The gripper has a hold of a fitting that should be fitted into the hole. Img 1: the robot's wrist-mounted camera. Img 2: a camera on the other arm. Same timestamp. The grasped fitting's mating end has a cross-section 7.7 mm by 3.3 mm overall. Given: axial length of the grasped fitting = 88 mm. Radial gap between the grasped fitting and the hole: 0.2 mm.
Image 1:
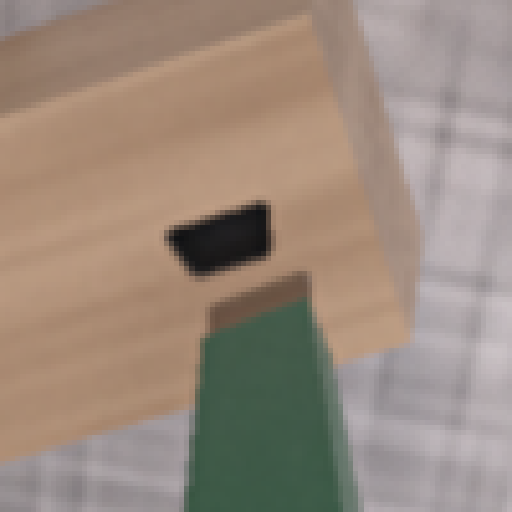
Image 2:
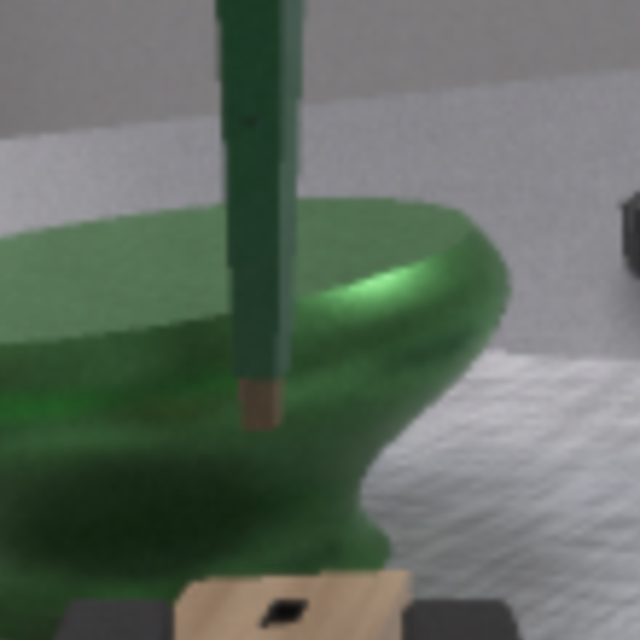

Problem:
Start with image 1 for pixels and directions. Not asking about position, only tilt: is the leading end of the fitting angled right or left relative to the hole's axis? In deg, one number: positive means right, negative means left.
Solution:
-7
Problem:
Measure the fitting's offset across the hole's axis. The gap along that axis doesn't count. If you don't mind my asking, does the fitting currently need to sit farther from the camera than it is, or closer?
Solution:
farther
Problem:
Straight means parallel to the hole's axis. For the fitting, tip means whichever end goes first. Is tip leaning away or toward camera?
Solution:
toward
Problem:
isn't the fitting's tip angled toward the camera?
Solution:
yes
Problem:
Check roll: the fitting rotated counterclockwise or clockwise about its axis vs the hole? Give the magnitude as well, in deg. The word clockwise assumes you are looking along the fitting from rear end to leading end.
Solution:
Counterclockwise, 2°
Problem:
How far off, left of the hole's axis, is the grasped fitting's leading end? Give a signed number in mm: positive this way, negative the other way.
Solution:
-4.0
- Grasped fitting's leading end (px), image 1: (265, 308)
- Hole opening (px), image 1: (224, 242)
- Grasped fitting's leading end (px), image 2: (262, 424)
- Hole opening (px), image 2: (284, 612)
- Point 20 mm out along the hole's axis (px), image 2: (259, 425)
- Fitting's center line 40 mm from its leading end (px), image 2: (261, 15)
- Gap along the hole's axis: 18.7 mm
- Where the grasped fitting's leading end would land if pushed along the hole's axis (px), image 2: (285, 594)
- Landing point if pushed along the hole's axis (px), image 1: (288, 205)
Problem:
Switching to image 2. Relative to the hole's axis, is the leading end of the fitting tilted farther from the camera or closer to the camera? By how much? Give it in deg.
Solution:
Closer, 3°
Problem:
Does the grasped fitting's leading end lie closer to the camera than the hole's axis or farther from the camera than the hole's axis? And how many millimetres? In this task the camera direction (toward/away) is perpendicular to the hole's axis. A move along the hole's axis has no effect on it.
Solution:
Farther, 5.7 mm
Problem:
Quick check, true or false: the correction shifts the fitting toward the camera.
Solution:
True
